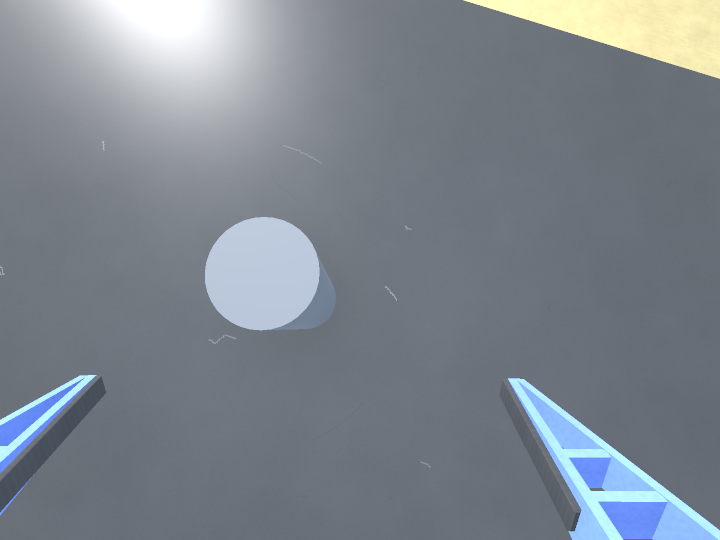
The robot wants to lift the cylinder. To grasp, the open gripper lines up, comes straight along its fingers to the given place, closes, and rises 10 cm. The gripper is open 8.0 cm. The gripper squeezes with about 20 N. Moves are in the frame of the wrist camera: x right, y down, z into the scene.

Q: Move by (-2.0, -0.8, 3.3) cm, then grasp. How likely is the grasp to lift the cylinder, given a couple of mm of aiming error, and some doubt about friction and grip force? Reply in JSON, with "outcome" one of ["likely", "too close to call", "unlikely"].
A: {"outcome": "unlikely"}
